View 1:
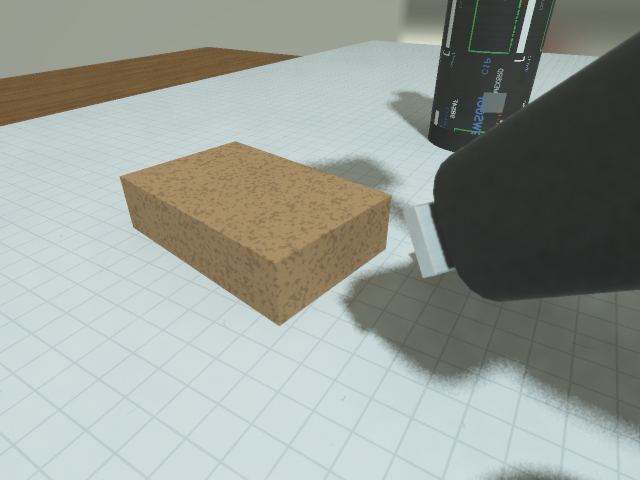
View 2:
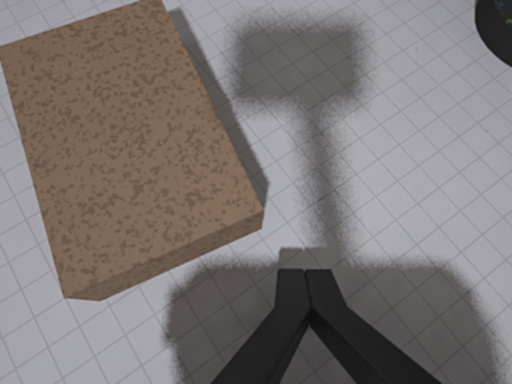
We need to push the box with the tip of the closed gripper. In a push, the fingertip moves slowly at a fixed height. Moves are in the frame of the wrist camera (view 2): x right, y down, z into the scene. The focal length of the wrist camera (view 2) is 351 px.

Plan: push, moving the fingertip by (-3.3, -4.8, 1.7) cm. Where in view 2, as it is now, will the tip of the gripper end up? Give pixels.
(216, 151)

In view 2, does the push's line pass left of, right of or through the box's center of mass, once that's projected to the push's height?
Right of it

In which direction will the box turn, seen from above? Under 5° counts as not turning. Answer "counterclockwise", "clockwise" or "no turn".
counterclockwise

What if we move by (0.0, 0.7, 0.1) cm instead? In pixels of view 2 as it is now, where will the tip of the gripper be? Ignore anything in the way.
(303, 299)

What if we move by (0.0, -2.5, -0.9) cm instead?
(307, 212)

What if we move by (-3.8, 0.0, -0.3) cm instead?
(198, 281)
